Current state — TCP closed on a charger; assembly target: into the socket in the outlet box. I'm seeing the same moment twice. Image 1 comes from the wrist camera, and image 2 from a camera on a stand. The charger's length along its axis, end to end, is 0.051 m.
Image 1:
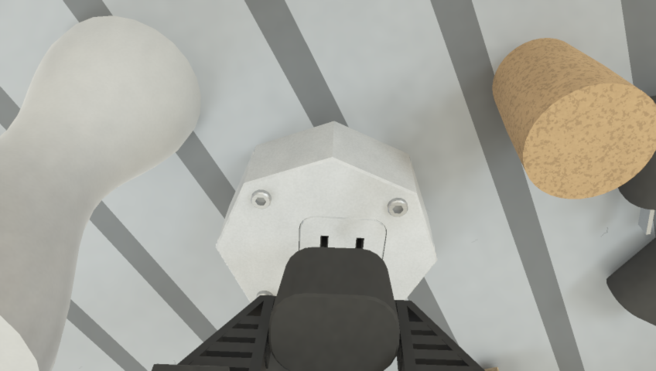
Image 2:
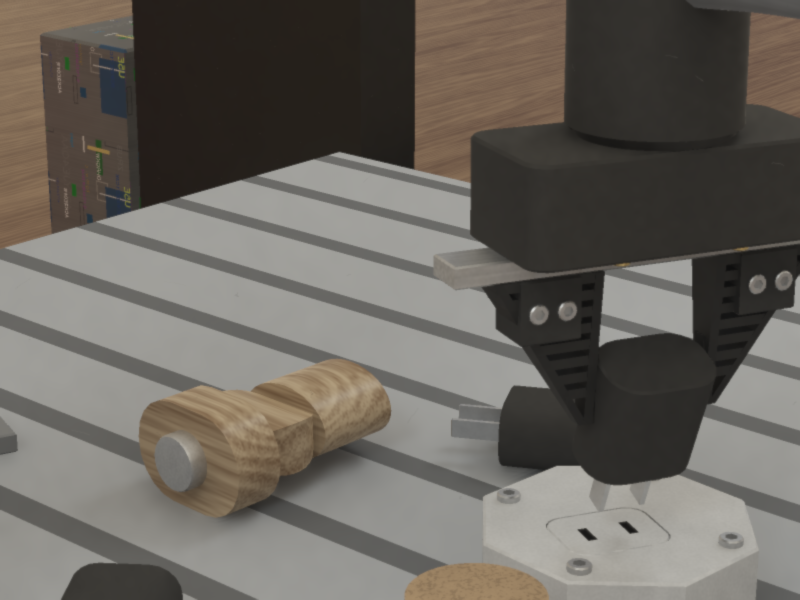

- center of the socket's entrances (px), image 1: [341, 245]
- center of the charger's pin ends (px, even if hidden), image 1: [337, 259]
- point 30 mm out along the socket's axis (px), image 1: [340, 308]
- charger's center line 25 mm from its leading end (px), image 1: [335, 291]
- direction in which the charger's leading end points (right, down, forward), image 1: [0.03, -0.24, 0.97]
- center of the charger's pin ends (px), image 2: [616, 501]
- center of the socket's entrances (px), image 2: [607, 530]
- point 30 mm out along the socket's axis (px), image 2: [612, 431]
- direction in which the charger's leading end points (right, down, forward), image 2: [-0.14, 0.78, 0.61]
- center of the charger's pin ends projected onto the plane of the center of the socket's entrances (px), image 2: [614, 531]
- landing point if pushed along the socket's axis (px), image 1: [337, 242]

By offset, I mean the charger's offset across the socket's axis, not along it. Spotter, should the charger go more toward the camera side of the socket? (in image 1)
No

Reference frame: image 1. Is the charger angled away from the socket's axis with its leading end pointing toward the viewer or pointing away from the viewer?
away

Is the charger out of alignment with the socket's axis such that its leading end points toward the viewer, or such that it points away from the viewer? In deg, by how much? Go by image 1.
away, 20°

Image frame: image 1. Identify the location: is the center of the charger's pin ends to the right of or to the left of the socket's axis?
left

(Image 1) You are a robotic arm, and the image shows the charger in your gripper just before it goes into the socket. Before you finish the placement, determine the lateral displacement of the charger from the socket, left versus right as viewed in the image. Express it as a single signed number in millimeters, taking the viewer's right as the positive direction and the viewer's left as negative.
-1 mm
